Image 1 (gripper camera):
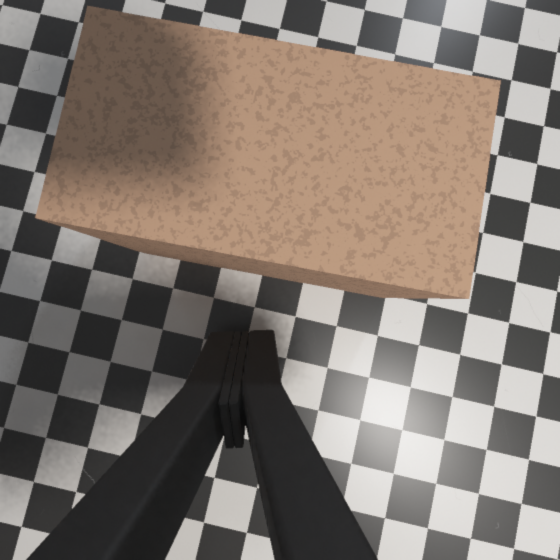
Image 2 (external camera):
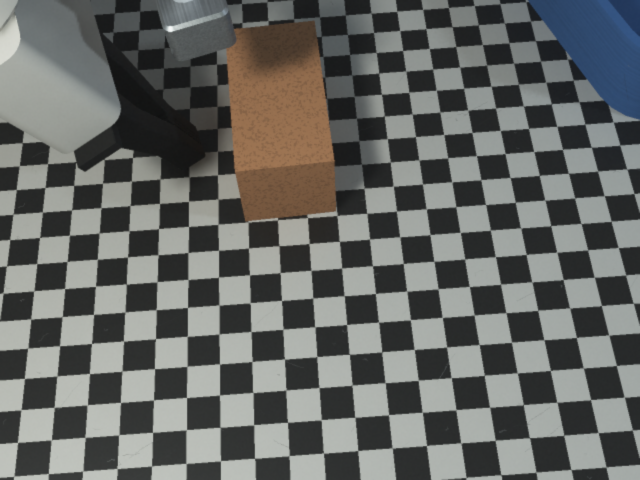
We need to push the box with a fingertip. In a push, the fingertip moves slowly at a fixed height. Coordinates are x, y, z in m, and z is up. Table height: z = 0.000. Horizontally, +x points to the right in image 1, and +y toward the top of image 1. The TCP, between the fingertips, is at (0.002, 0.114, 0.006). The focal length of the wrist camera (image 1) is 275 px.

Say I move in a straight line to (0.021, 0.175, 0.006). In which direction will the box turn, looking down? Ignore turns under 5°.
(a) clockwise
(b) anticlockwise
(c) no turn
b
